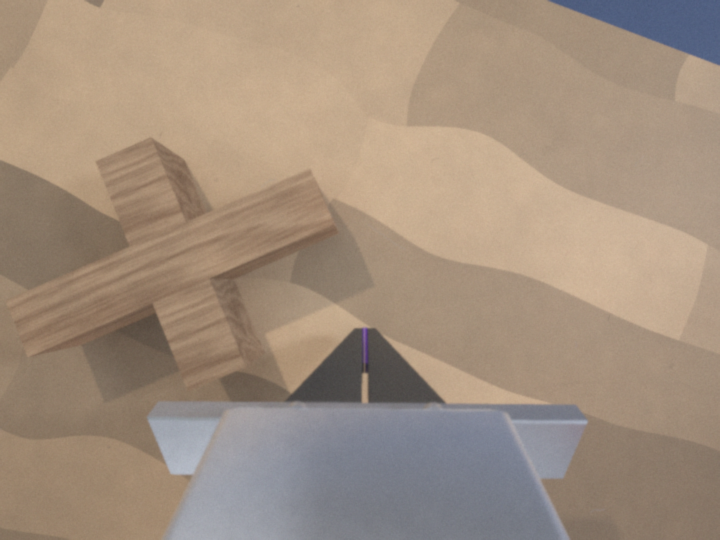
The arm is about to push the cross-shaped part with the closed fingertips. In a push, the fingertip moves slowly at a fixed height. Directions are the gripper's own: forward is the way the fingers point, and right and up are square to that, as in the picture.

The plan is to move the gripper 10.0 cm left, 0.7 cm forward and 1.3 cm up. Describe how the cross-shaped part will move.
It slides, and turns clockwise by about 50° (seen from above).
